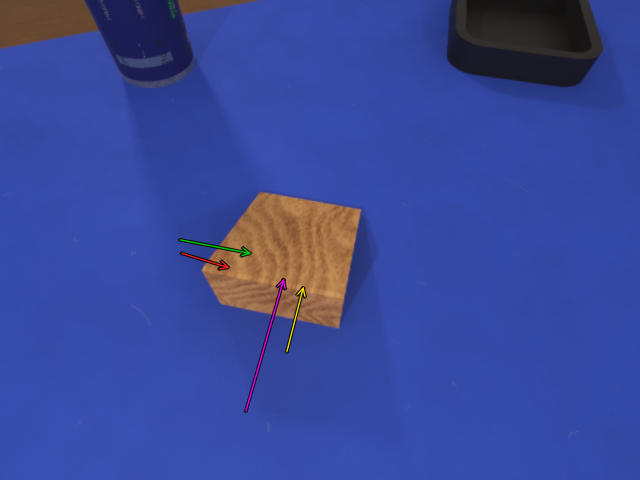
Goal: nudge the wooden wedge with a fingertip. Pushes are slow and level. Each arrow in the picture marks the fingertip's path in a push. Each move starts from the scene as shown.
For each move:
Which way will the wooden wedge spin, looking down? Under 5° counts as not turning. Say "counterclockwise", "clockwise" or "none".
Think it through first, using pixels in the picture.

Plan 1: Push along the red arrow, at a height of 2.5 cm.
Center of mass: [289, 259]
Path: [181, 253] to [228, 267]
Looking along the push, its line passes 1.8 cm right of the center of mass.
Pushing on the right turns it counterclockwise.
Answer: counterclockwise

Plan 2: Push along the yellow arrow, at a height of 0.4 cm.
Center of mass: [289, 259]
Path: [286, 351] to [303, 288]
Looking along the push, its line passes 0.8 cm right of the center of mass.
Pushing on the right turns it counterclockwise.
Answer: counterclockwise
